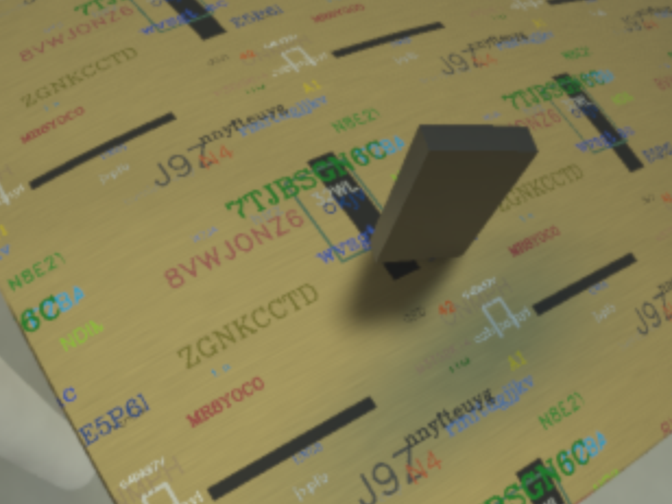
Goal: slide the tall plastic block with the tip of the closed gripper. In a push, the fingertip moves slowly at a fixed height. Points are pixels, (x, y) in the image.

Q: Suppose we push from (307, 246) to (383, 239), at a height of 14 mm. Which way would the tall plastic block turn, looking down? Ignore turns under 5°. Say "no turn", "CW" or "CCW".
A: no turn

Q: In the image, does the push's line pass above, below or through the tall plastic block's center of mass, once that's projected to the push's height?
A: Through it

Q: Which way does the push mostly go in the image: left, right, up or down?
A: right
